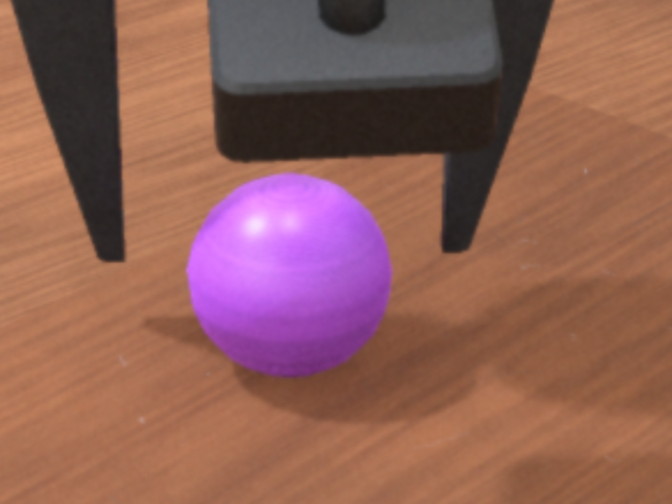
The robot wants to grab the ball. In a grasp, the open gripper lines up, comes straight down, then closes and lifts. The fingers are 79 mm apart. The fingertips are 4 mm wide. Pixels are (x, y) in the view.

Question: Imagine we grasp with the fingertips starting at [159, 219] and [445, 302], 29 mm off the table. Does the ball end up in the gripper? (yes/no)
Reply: yes
